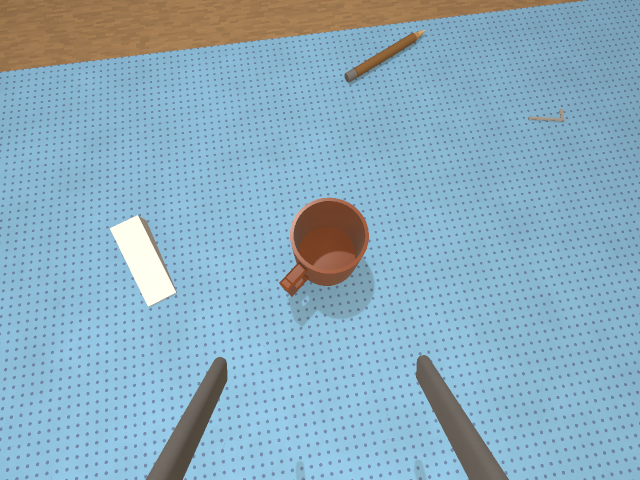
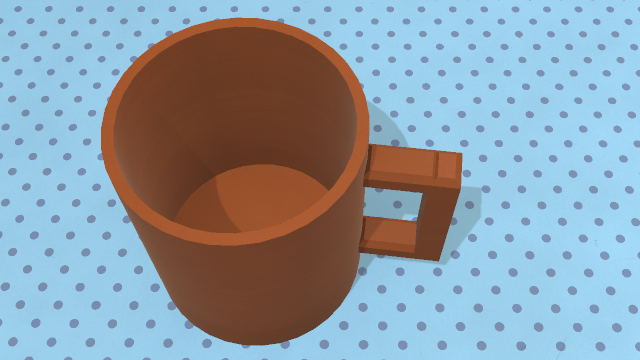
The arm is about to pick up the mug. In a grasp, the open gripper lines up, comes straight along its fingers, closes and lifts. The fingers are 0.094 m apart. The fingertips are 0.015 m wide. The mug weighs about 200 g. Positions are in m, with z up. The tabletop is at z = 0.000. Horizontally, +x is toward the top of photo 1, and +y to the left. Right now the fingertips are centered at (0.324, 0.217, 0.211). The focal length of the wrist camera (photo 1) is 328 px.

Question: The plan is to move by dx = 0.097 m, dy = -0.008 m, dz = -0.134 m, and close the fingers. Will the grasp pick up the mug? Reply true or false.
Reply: true

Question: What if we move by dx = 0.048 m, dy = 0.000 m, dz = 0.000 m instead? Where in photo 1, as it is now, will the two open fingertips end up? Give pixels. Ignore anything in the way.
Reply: (234, 273) and (408, 272)
